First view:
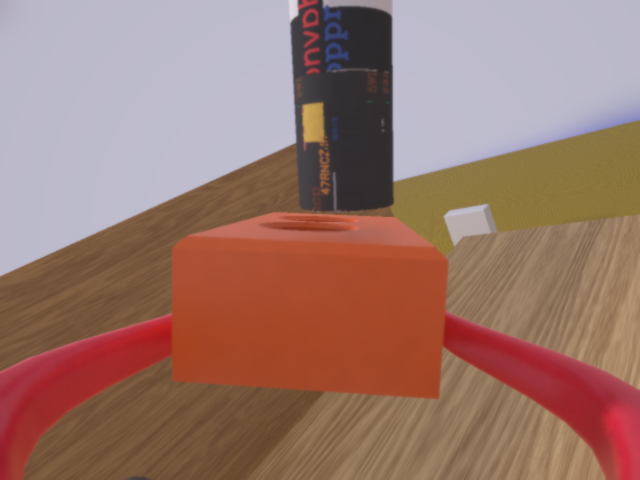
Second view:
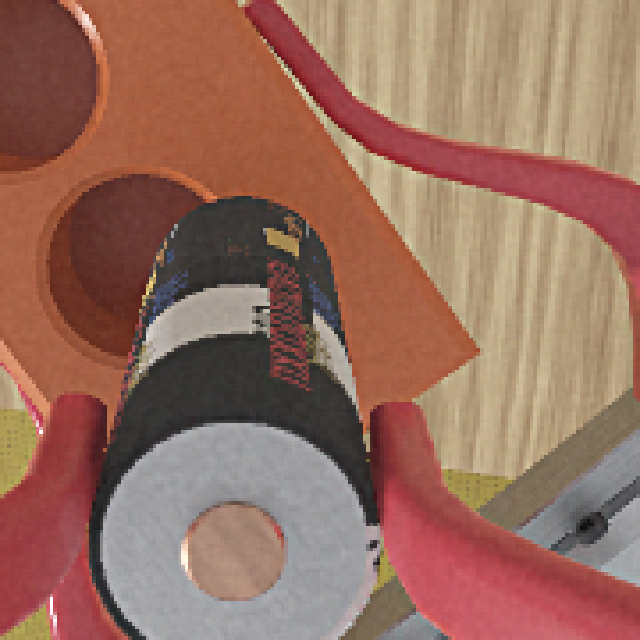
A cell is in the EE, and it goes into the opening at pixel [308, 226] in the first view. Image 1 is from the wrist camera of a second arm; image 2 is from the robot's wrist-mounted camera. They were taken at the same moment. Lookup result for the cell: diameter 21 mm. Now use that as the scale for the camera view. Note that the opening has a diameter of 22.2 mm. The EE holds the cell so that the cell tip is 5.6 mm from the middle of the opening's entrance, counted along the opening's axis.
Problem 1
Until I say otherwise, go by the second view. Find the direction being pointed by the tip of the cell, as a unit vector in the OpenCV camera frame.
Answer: [-0.04, -0.24, 0.97]
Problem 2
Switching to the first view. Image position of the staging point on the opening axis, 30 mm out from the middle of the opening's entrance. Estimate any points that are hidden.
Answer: (312, 99)
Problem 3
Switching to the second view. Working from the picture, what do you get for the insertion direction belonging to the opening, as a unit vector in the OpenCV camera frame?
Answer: [-0.04, -0.13, 0.99]
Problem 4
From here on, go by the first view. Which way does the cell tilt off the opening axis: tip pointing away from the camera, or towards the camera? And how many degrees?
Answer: 5° away
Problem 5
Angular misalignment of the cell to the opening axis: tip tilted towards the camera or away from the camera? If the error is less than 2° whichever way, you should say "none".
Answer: Away
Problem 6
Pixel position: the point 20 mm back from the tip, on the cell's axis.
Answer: (343, 113)
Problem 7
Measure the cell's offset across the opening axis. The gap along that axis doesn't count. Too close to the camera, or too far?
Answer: Too close.
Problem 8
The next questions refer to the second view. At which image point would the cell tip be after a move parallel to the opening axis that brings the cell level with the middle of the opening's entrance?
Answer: (242, 277)
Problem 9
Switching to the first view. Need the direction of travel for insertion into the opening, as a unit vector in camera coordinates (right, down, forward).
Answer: [-0.04, 0.99, 0.11]
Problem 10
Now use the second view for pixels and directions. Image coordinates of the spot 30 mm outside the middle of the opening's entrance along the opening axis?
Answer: (119, 314)
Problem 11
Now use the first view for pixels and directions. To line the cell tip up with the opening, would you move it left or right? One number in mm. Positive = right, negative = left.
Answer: -9
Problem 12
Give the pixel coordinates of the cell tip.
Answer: (346, 206)
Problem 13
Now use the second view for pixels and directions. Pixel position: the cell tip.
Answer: (242, 284)
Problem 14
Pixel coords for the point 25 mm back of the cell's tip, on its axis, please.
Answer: (240, 352)
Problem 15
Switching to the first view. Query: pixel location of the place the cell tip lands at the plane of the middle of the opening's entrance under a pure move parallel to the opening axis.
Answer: (345, 230)
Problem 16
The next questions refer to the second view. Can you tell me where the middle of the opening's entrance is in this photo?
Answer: (140, 269)
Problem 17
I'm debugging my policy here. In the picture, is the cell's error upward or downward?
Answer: Downward
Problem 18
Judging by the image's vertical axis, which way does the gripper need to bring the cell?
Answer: Up
